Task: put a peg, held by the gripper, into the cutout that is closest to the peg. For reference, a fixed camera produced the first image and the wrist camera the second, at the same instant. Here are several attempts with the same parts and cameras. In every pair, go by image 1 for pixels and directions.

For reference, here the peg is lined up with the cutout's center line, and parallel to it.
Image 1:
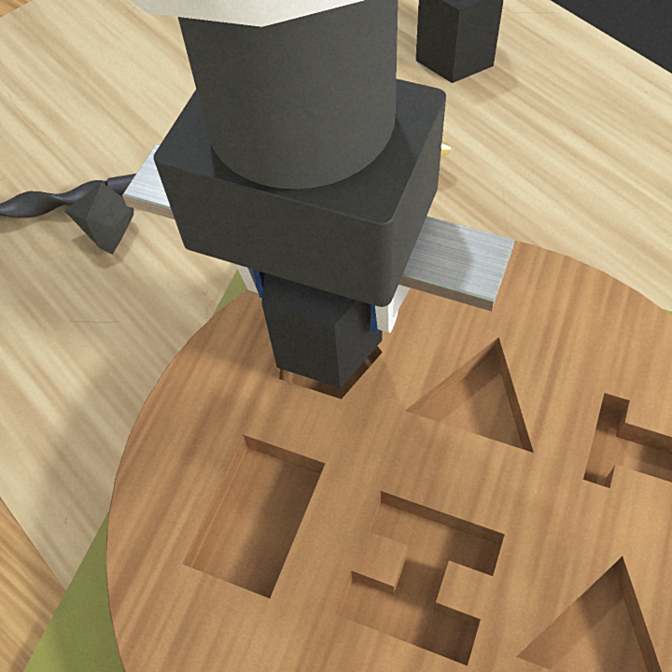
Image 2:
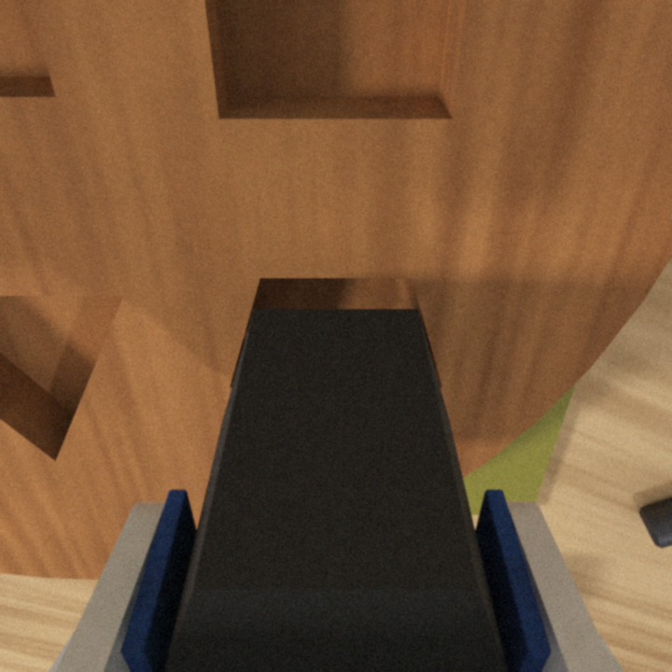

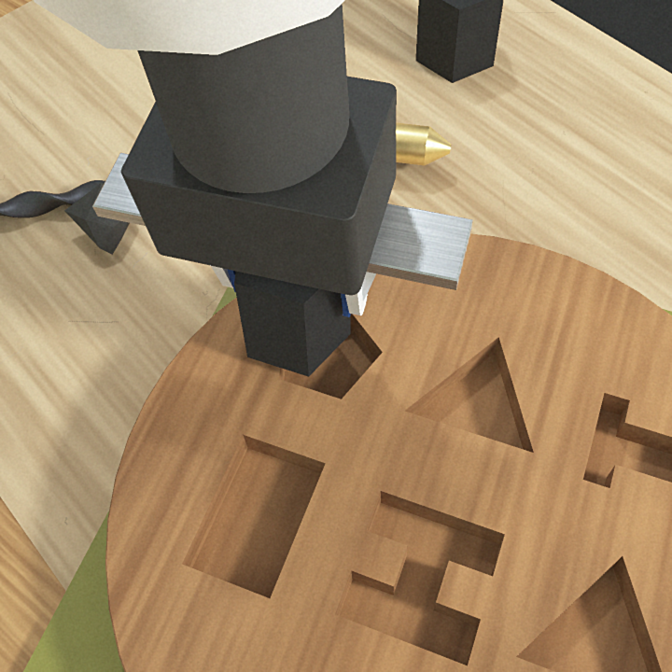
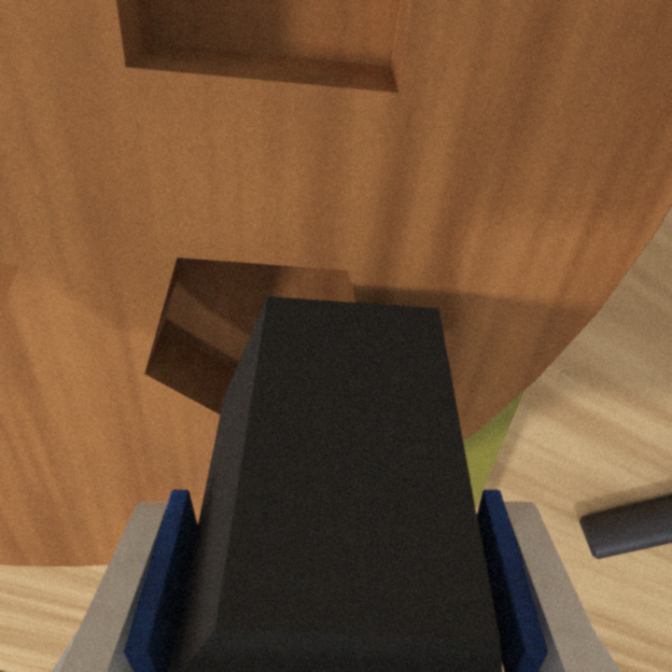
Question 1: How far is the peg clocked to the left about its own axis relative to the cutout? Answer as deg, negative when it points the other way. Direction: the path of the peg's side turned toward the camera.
0
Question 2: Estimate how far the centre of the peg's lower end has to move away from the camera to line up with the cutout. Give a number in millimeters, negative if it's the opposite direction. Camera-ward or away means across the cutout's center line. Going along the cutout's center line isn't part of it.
-8.5
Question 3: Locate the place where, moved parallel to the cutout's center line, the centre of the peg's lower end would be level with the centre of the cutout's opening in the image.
(296, 335)

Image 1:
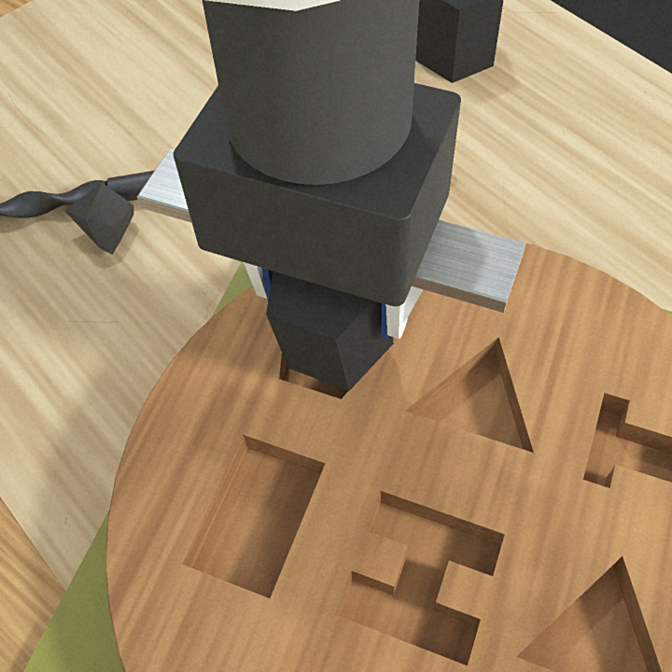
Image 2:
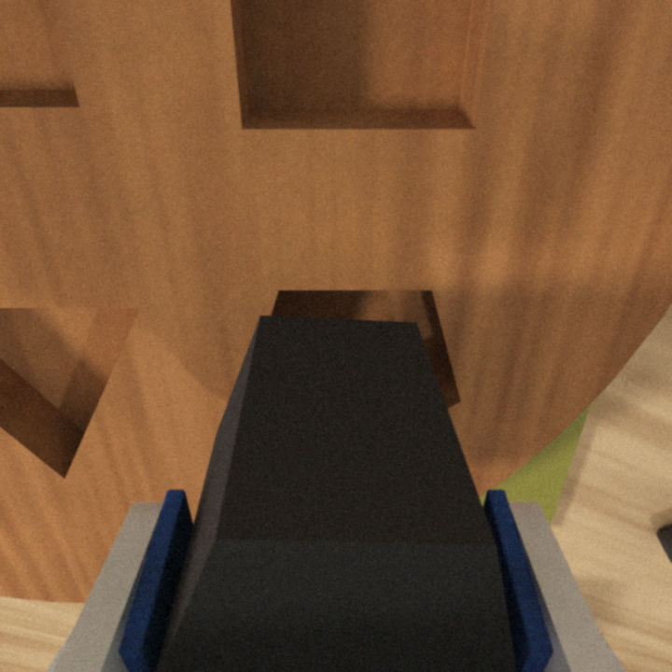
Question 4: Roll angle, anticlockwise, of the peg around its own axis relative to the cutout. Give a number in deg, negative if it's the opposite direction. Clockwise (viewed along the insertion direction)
-4
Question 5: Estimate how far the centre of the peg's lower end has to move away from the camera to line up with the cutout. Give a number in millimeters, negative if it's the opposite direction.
-0.4
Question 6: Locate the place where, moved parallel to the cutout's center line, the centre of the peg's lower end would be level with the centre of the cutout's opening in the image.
(338, 348)
